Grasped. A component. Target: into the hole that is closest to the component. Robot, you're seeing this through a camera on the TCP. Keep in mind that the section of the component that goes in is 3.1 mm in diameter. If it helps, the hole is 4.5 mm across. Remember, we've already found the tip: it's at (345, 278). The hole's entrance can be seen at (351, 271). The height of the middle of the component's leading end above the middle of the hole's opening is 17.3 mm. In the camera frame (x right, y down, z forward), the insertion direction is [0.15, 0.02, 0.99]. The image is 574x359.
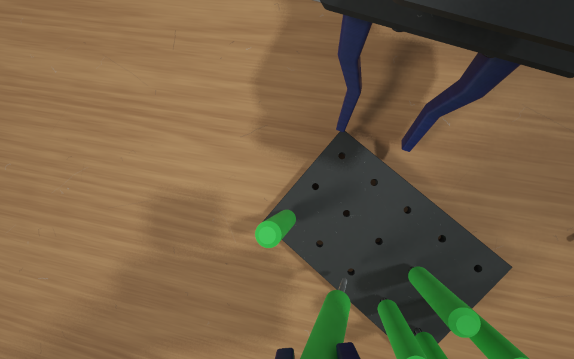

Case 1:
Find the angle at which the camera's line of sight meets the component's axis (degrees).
20

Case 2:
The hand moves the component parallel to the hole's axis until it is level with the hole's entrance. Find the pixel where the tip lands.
(343, 268)

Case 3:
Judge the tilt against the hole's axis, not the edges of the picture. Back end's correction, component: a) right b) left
a

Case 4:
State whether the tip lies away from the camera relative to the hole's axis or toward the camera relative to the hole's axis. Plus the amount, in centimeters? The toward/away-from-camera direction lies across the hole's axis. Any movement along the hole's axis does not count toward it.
0.27 cm toward

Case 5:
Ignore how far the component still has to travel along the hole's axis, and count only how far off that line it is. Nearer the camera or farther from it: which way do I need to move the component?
Farther from it.

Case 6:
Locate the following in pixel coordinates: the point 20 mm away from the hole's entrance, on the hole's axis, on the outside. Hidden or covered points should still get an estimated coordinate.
(354, 283)

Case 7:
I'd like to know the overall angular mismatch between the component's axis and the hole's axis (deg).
9
